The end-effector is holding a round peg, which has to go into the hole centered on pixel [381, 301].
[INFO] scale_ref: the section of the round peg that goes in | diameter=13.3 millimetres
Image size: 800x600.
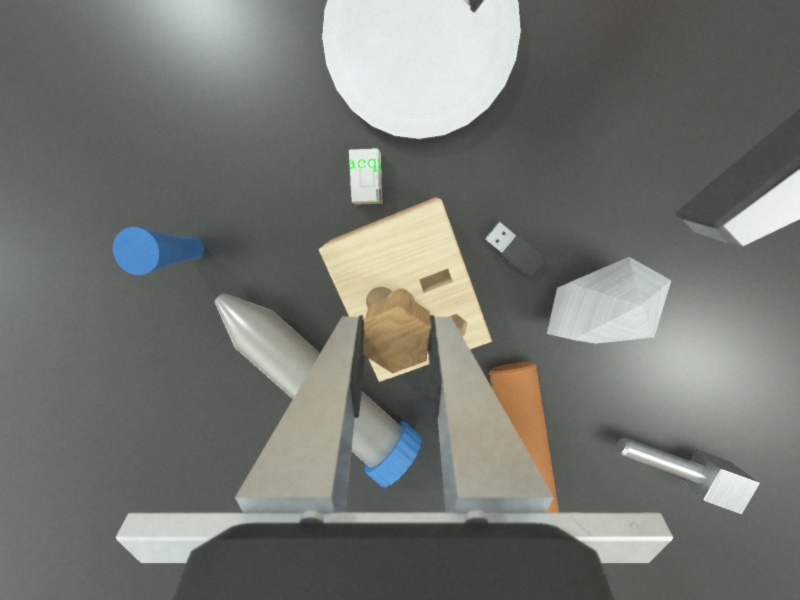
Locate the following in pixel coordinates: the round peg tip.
(401, 297)
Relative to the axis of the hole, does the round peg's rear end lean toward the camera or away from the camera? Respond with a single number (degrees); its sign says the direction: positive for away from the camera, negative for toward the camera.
5
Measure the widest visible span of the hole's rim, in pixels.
31 px
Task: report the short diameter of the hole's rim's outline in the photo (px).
29 px
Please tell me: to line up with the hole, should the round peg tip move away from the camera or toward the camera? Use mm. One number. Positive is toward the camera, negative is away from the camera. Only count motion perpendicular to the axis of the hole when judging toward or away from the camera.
-4
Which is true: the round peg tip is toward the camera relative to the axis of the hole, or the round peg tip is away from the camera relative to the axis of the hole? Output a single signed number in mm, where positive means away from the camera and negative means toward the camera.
-4
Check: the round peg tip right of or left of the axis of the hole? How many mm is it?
Right, 9 mm
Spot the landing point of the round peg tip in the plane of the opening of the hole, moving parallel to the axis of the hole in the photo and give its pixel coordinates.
(401, 296)
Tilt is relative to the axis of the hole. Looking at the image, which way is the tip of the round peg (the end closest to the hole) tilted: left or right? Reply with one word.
right
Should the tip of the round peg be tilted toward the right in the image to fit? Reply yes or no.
no
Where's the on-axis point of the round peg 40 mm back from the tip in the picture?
(396, 336)
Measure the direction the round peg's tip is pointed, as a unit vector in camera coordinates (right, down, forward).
[0.05, -0.36, 0.93]
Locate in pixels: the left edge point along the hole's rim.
(365, 300)
